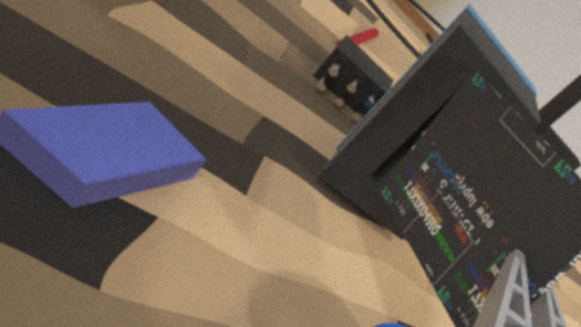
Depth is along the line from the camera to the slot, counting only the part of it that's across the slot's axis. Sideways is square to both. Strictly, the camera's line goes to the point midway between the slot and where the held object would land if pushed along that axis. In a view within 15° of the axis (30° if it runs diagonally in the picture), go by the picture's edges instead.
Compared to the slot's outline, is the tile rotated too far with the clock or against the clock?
against
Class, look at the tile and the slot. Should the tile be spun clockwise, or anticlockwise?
clockwise
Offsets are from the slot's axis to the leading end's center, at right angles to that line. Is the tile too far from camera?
No
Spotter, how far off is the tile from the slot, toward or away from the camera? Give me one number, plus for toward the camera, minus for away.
+6.2 mm
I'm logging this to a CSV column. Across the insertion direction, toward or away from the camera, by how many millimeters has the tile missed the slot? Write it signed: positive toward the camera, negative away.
6.2
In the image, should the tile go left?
Yes
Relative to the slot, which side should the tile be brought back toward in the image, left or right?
Left
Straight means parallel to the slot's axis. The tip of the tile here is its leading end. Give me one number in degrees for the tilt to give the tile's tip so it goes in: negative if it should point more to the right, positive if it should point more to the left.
-32°
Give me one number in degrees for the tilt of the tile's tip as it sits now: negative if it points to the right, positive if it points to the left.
+32°
